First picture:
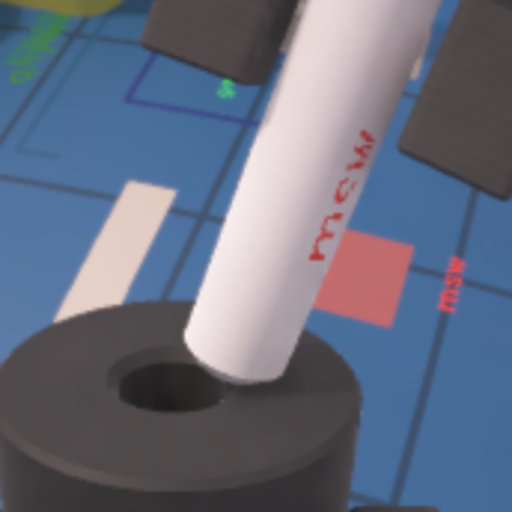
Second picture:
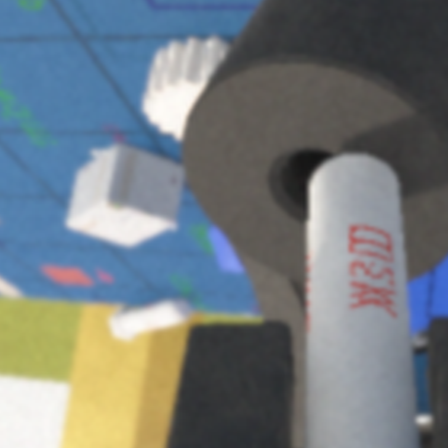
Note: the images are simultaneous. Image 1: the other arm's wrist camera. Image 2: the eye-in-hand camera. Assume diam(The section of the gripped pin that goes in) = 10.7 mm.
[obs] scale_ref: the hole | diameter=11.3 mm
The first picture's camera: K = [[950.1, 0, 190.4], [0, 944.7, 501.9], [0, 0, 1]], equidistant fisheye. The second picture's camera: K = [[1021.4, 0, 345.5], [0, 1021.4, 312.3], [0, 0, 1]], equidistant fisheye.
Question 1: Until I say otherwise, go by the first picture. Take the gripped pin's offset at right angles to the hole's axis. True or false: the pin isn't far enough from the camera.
False

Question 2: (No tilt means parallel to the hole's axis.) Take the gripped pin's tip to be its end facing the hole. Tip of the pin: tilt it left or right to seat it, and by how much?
Right by 16°

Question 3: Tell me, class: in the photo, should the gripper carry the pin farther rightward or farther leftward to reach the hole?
It should carry it farther leftward.

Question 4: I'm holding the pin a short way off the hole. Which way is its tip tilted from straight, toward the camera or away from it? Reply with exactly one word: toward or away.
away
